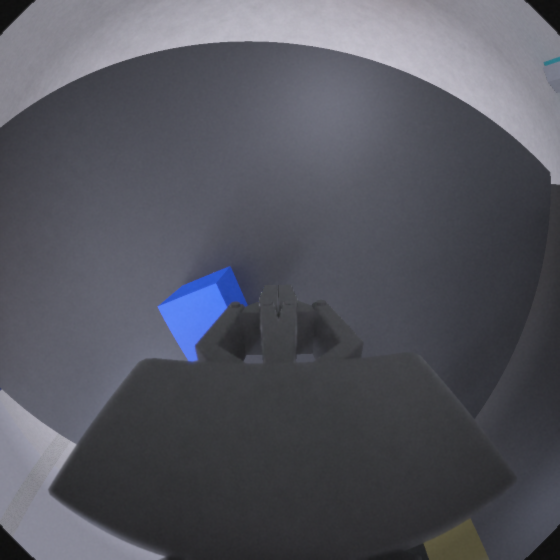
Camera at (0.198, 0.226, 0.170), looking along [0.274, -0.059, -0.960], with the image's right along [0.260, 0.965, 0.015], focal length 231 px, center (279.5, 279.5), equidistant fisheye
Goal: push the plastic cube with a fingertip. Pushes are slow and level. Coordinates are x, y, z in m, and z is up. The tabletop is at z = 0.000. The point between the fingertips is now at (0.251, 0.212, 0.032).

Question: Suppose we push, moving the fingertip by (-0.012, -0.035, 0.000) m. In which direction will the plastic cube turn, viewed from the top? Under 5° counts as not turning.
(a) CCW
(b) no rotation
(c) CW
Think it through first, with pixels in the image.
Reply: The push goes from (278, 302) to (221, 298).
In the image, it goes mostly left.
The center of mass is at (209, 312). Projected to the push's height, it's at (205, 318).
The push's line passes above the center of mass.
Pushing left, above the center of mass, turns it counterclockwise.
Answer: a

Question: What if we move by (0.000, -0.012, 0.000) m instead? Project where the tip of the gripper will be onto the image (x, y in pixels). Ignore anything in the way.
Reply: (259, 307)
